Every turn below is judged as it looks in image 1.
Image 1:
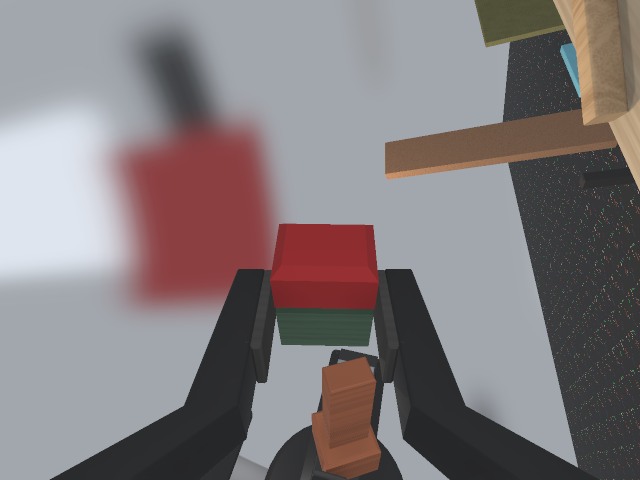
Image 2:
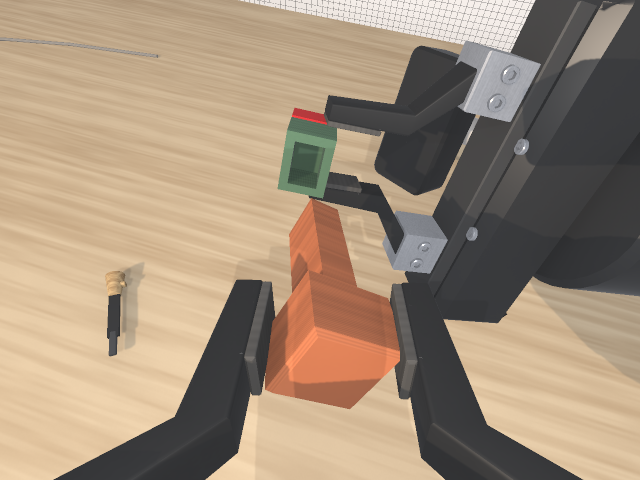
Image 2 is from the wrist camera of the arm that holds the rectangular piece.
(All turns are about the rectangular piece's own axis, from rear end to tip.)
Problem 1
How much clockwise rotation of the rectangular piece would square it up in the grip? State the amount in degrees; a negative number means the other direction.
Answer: 30.0
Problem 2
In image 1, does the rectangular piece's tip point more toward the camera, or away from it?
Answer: toward
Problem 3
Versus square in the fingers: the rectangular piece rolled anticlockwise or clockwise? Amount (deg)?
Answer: 30.0° anticlockwise
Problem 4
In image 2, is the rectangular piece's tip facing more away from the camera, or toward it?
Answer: away
